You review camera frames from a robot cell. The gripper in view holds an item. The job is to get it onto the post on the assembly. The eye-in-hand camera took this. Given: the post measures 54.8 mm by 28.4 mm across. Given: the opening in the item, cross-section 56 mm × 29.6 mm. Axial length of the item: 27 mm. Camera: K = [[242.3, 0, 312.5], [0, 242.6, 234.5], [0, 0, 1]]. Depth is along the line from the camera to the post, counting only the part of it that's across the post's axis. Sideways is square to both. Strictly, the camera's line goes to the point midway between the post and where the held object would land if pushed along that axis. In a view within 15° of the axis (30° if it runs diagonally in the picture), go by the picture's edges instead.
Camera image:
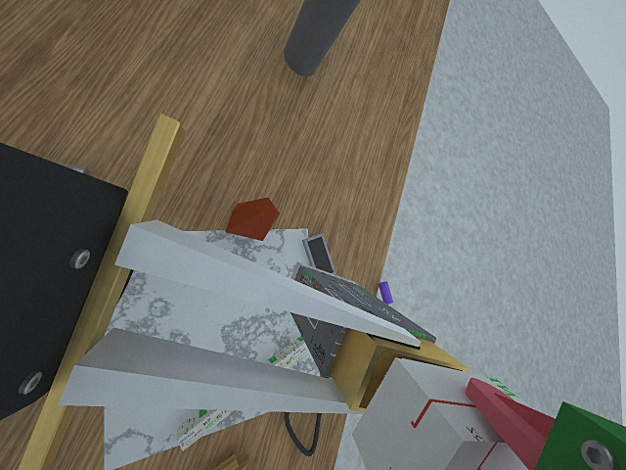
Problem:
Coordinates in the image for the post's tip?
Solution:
(414, 387)
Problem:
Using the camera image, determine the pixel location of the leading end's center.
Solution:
(431, 403)
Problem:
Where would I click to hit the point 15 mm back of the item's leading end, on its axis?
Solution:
(463, 443)
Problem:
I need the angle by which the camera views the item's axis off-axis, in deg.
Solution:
64
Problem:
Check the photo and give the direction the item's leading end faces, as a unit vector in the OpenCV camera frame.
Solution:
[-0.28, -0.28, 0.92]
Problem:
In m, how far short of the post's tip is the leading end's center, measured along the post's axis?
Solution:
0.0092 m
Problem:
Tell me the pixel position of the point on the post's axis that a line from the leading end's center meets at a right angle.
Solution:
(430, 404)
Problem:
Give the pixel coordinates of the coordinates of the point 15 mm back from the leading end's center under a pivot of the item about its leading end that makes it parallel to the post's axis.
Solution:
(464, 438)
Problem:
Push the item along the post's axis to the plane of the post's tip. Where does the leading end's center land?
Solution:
(415, 386)
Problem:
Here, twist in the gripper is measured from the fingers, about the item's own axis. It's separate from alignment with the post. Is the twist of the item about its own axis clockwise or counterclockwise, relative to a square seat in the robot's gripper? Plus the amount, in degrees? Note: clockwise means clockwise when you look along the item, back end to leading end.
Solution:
0 degrees
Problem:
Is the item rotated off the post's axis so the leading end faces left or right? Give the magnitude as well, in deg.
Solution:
7 degrees right
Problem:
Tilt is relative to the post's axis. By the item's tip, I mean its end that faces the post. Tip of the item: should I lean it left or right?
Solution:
Left.
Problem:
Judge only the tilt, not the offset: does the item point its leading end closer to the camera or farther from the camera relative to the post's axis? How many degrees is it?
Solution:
6 degrees closer
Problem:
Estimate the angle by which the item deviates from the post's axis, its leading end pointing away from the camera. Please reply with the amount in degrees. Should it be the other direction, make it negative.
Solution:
-6
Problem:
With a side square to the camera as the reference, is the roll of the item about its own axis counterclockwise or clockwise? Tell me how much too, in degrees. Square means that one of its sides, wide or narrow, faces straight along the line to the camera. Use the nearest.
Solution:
29 degrees counterclockwise
